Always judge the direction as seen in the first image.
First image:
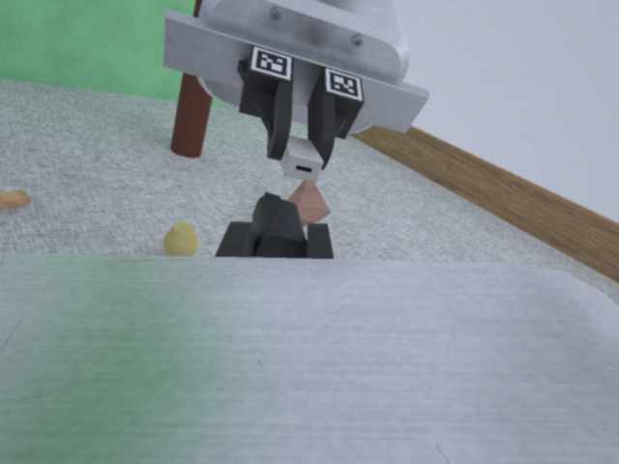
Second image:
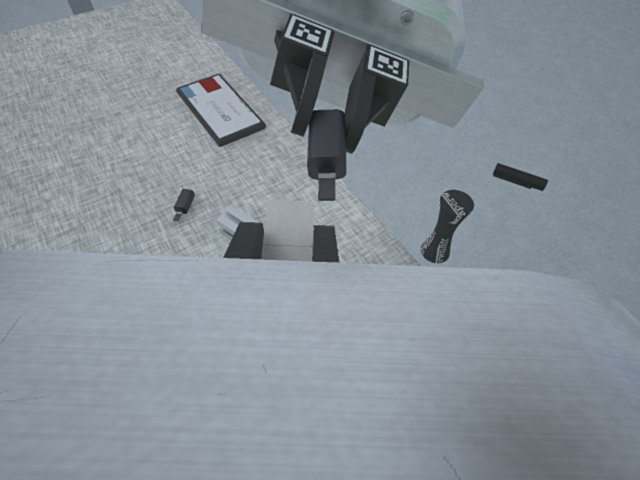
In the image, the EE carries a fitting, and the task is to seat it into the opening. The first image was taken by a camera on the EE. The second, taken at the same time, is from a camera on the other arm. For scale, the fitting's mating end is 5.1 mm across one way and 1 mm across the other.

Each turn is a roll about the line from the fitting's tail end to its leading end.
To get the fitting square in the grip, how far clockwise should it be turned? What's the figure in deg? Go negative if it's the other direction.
-20.3
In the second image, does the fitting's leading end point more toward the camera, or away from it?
Toward
